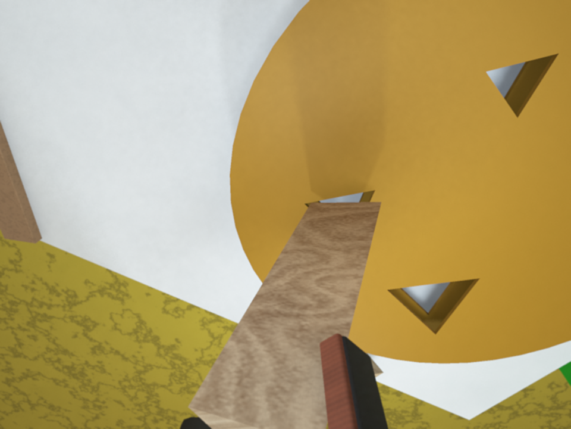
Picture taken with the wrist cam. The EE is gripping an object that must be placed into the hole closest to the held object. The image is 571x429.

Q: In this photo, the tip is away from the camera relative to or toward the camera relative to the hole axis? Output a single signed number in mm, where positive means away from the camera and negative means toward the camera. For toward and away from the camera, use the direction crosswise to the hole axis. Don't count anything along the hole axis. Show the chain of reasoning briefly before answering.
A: Tip at x=347, y=219, hole at x=342, y=214
Gap along the axis ≈ 7.7 mm
Pushed straight in, it lands at x=346, y=212
Its miss has a component of 1.4 px toward the camera
Scale that way ≈ 1.53 px/mm
Offset = 1.4 / 1.53 = 0.9 mm
=> -0.9
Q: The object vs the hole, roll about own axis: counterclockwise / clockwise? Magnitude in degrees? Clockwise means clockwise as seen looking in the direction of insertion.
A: Clockwise, 4°
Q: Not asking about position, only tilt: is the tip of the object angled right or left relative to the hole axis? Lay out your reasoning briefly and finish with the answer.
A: Tip at x=347, y=219
50 mm back along its center line: x=323, y=282
If it were straight, that would be at x=354, y=285
The difference has a component of 30.9 px left
At about 2.45 px/mm, that's 30.9 / 2.45 = 12.6 mm
Its tail end leans asin(12.6 / 50) = 15° that way, so its tip points right
=> Right
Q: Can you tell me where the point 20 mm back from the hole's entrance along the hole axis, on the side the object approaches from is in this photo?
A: x=344, y=234
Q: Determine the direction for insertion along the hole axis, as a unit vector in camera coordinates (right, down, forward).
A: [0.10, -0.52, 0.85]
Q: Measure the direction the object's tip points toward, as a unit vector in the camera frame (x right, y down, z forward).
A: [0.35, -0.51, 0.79]
